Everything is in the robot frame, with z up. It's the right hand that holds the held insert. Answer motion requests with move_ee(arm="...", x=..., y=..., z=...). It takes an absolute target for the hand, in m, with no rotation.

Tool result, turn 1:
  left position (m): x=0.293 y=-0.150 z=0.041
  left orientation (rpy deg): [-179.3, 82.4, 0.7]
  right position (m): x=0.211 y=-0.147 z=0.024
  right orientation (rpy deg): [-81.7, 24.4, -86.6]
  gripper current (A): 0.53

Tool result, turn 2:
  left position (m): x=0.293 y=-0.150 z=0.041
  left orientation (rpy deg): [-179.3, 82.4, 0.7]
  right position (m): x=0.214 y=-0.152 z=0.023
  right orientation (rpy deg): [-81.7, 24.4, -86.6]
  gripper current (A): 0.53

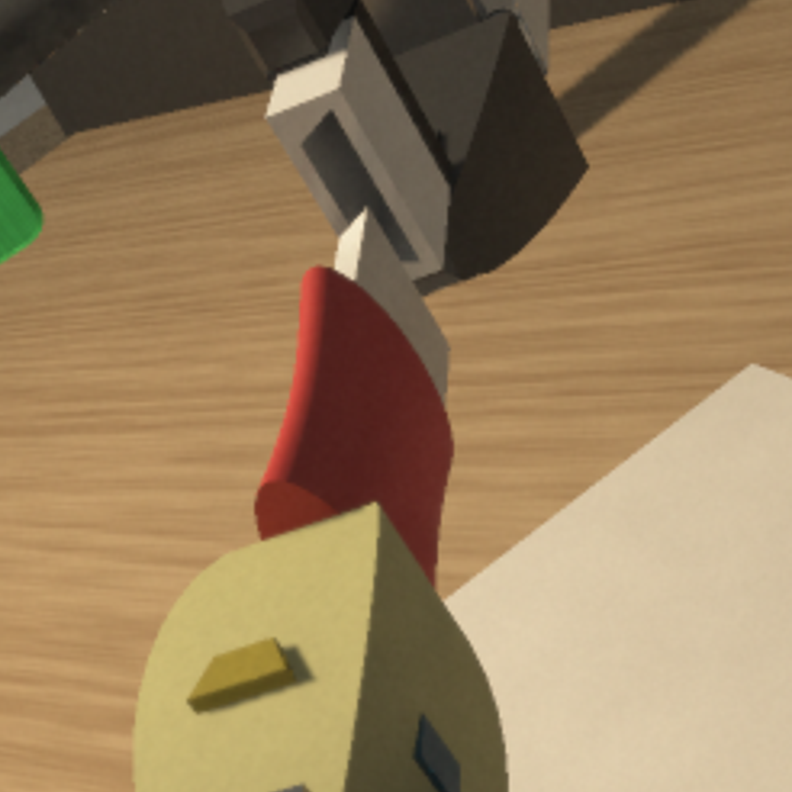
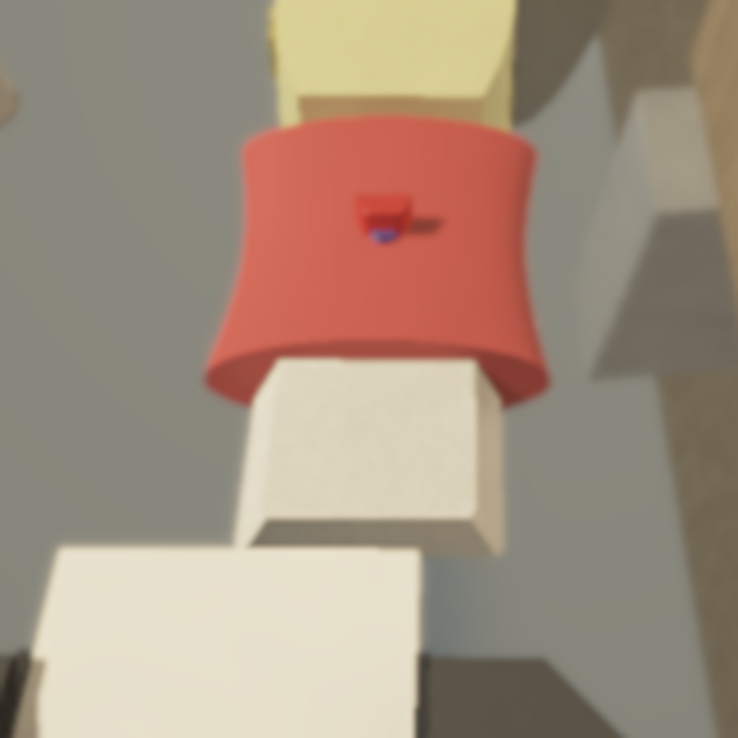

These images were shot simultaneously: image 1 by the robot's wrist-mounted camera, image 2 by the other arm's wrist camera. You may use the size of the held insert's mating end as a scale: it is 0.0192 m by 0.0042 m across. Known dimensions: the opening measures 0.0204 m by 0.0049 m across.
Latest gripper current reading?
0.53 A
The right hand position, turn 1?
x=0.211 y=-0.147 z=0.024
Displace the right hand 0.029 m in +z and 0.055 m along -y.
move_ee(arm="right", x=0.214, y=-0.207, z=0.052)
